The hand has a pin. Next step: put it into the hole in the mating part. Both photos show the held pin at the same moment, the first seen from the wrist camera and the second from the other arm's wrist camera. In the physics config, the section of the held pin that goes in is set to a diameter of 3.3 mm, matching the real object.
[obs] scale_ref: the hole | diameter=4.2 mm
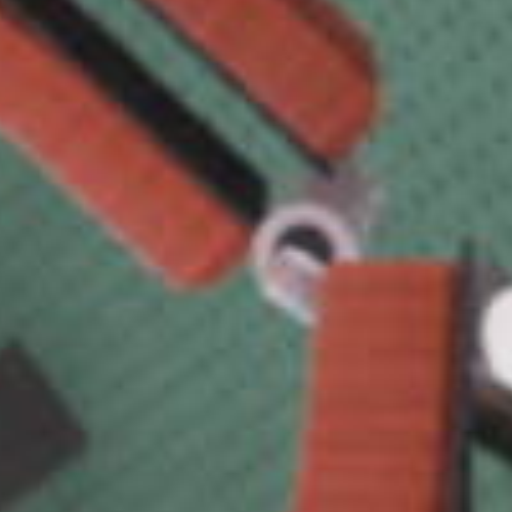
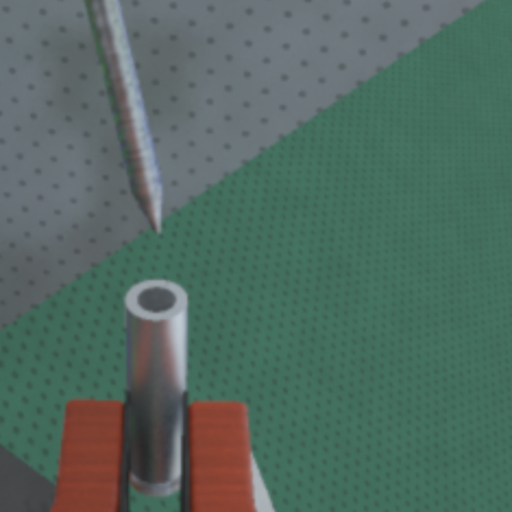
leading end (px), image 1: (268, 263)
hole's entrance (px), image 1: (303, 254)
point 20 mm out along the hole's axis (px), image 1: (276, 309)
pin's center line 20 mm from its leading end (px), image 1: (351, 318)
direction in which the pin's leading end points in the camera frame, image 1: [-0.31, 0.01, 0.95]
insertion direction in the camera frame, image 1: [0.01, 0.01, 1.00]
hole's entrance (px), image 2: (156, 299)
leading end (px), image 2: (157, 232)
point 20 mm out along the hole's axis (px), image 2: (156, 141)
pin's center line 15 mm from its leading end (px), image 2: (124, 94)
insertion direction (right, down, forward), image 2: [-0.01, 0.84, 0.54]
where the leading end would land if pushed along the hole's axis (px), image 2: (157, 310)
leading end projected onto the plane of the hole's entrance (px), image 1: (282, 237)

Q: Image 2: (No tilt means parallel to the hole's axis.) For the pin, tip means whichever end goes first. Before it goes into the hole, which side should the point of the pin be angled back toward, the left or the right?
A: It should be angled back toward the left.

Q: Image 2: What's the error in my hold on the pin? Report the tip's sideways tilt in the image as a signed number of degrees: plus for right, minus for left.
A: 12°

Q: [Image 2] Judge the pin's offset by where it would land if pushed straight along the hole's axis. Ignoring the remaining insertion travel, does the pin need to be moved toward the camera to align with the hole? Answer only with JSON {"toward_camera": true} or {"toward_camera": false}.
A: {"toward_camera": false}

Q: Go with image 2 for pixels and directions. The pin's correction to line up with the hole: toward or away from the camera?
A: Away

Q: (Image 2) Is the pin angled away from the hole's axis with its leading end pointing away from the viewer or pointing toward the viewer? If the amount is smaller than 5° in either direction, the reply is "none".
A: toward
